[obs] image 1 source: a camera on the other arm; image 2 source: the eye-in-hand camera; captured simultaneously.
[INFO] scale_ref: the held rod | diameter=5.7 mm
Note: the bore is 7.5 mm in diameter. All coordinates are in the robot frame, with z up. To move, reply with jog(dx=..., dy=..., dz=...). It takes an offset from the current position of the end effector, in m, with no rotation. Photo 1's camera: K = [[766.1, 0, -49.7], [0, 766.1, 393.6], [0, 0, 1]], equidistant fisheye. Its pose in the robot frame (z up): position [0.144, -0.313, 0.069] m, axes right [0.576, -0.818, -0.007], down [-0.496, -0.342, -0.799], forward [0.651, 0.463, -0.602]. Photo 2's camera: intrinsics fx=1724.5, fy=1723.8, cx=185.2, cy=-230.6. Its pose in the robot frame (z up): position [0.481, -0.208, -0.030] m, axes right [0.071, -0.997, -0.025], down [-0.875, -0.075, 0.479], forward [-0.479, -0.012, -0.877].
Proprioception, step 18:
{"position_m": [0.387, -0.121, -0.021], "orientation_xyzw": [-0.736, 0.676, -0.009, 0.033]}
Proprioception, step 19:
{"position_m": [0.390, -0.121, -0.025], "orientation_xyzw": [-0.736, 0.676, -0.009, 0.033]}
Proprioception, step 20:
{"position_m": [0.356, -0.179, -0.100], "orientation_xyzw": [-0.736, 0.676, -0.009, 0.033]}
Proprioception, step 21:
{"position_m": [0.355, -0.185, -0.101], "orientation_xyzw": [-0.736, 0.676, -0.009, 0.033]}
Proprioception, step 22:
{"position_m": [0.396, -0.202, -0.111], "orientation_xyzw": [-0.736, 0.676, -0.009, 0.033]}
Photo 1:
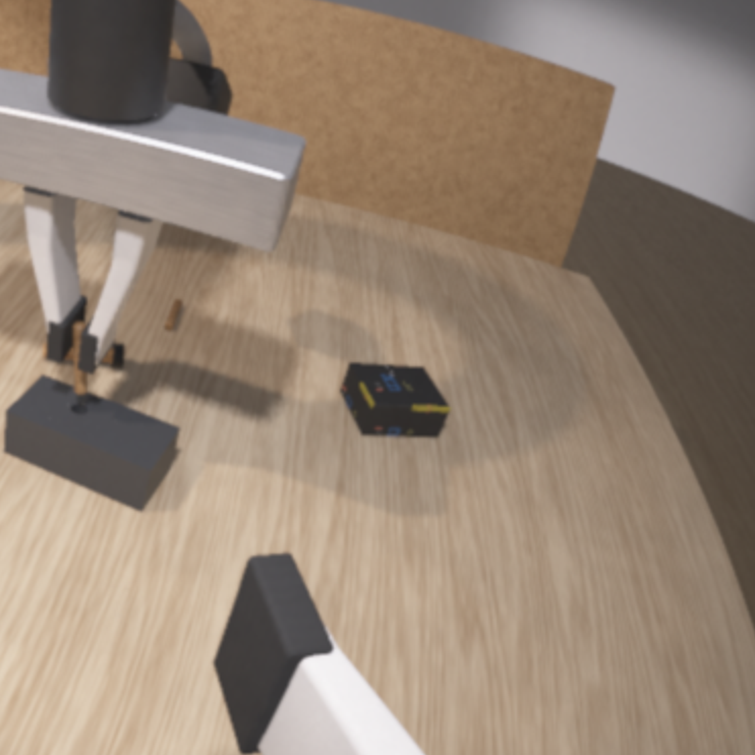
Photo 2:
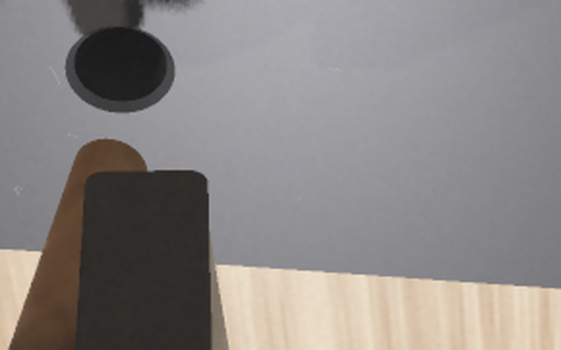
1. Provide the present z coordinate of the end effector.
-0.111
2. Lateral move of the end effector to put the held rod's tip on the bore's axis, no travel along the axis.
jog(dx=0.001, dy=0.000, dz=0.000)
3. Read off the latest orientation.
[-0.736, 0.676, -0.009, 0.033]
